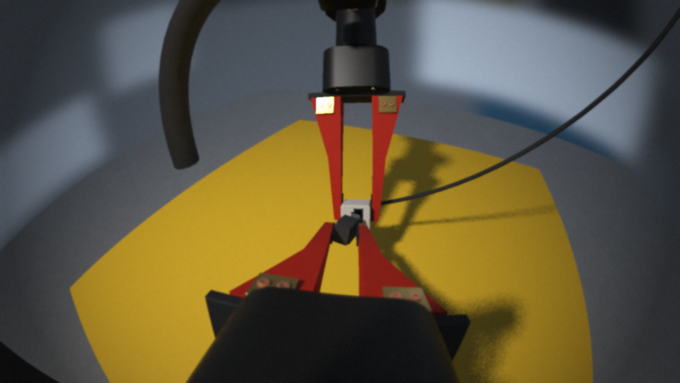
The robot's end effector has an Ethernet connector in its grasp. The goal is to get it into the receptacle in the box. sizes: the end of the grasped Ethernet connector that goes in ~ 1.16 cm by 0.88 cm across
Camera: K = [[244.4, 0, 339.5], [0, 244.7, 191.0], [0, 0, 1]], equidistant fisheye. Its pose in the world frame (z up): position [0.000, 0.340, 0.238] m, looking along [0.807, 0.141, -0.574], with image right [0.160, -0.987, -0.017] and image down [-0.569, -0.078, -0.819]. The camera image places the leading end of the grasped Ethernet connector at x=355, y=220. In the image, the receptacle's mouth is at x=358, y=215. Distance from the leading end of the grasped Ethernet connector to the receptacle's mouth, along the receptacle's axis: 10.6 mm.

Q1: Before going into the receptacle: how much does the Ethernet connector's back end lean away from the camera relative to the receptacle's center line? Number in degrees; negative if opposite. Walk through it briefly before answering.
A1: Tip at x=355, y=220
30 mm back along its center line: x=343, y=232
If it were straight, that would be at x=351, y=231
The difference has a component of 2.8 px farther from the camera
At about 1.16 px/mm, that's 2.8 / 1.16 = 2.4 mm
Its back end leans asin(2.4 / 30) = 5° that way, so its tip points closer to the camera
=> 5

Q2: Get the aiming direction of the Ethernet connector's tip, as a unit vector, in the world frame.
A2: [0.91, -0.21, -0.35]

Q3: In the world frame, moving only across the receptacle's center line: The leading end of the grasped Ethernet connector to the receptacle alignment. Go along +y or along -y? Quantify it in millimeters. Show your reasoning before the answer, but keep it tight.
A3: Move right ≈ 1.5 mm, along [-0.08, -0.98, -0.19]
Move farther from the camera ≈ -1.4 mm, along [-0.39, 0.20, -0.90]
y: 1.5 × -0.98 + -1.4 × 0.2 = -1.8 mm
=> -y, 1.8 mm

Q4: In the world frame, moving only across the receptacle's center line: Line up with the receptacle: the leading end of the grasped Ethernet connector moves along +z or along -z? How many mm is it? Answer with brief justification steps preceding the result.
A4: Move right ≈ 1.5 mm, along [-0.08, -0.98, -0.19]
Move farther from the camera ≈ -1.4 mm, along [-0.39, 0.20, -0.90]
z: 1.5 × -0.19 + -1.4 × -0.9 = 1.0 mm
=> +z, 1.0 mm

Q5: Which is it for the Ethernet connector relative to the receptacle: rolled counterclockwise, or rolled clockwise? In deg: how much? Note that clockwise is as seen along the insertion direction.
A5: clockwise, 12°

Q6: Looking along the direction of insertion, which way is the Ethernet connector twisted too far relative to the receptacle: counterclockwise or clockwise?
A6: clockwise

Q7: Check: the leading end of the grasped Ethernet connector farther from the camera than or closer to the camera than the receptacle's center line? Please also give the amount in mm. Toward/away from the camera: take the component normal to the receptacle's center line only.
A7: farther, 1.4 mm

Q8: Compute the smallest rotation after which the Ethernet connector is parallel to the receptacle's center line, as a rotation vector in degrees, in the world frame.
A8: [5, 2, 11]

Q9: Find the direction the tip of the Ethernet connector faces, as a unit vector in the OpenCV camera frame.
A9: [0.36, -0.21, 0.91]

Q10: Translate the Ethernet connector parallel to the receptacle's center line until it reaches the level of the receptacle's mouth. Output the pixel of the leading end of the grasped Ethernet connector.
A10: x=356, y=216

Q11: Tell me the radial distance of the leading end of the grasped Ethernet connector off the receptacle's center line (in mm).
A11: 2.0 mm
